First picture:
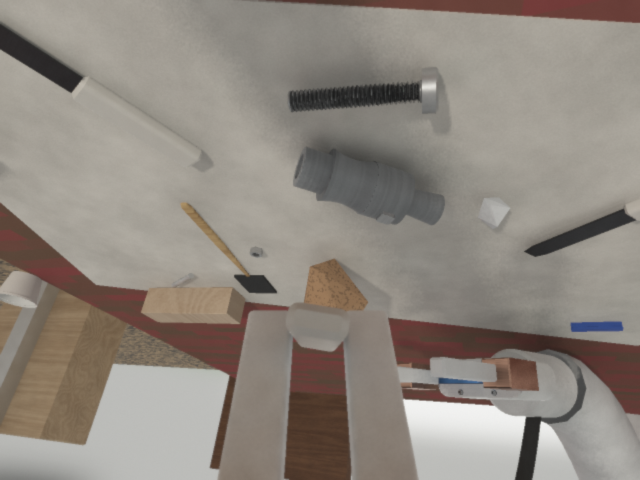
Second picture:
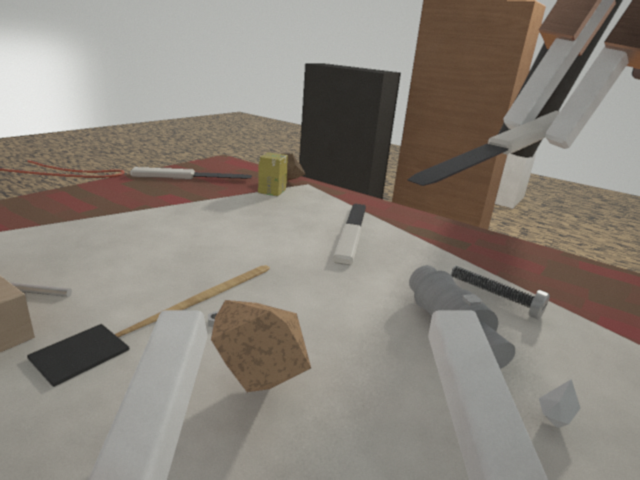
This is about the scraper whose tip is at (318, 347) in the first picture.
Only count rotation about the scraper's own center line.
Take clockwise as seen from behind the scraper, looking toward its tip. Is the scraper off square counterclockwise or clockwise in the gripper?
Clockwise
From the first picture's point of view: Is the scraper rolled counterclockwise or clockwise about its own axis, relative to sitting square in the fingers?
Clockwise
